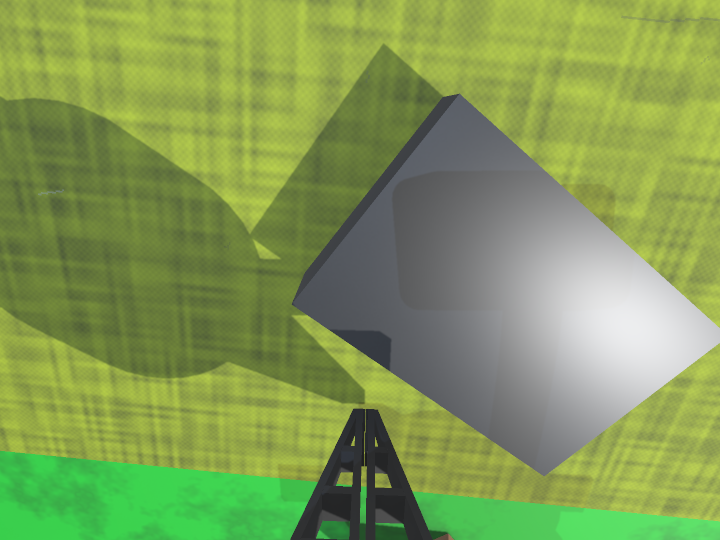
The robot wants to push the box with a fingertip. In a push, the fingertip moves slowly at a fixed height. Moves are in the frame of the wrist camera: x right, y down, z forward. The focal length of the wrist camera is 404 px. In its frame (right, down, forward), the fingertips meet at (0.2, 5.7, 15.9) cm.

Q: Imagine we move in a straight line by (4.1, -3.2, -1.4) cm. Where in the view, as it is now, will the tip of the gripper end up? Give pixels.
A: (479, 339)

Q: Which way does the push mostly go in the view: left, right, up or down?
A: right

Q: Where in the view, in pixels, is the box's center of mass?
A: (497, 301)

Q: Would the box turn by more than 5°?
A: Yes
